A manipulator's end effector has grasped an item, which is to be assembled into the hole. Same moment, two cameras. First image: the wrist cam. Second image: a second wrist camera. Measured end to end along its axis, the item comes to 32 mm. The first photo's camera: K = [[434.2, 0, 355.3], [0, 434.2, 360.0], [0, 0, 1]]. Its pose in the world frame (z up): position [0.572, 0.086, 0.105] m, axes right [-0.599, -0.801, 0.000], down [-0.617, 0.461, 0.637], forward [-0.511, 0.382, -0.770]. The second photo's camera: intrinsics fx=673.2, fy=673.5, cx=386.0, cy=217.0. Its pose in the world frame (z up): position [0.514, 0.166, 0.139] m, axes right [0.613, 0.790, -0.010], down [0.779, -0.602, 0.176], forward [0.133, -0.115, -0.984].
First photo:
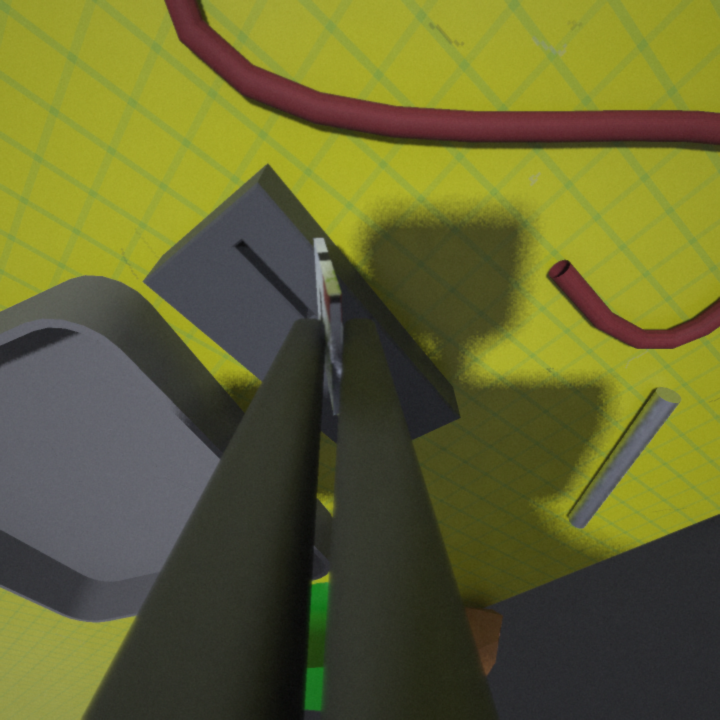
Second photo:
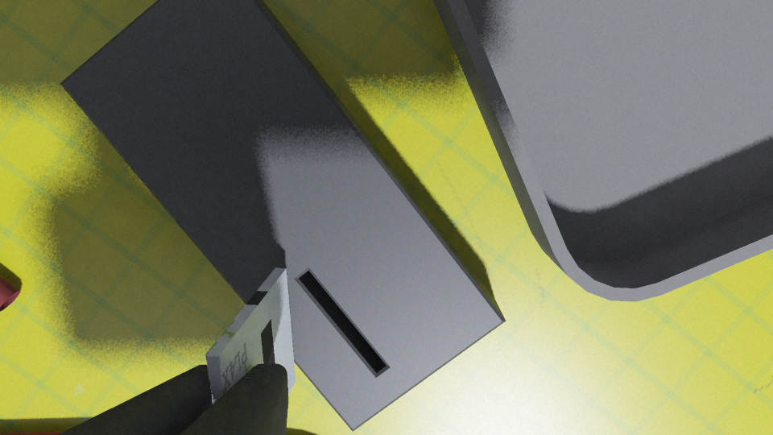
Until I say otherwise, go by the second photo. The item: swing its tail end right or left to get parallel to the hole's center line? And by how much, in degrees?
5° right
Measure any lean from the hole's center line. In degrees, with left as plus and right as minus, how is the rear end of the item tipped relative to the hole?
+5°
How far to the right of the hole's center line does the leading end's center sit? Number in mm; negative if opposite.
-10.2
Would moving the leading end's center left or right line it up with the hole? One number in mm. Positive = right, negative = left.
10.2
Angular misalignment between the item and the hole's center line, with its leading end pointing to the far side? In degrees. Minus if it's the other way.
-11
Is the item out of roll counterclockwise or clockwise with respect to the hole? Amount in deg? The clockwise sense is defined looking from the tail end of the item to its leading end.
37° clockwise
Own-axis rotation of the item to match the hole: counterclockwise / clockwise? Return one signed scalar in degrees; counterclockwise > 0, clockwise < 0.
37
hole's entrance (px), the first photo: (276, 283)
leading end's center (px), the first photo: (321, 289)
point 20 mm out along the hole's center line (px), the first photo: (262, 333)
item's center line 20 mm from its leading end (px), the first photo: (330, 328)
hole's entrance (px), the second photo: (342, 323)
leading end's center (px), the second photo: (286, 325)
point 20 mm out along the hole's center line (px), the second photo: (333, 363)
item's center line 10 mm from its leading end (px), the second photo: (269, 352)
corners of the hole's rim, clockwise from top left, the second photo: (297, 278), (308, 271), (386, 366), (376, 374)
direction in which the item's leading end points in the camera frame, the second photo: [0.16, -0.32, 0.94]
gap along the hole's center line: 2.0 mm
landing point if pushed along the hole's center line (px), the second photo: (287, 322)
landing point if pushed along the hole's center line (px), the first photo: (321, 285)
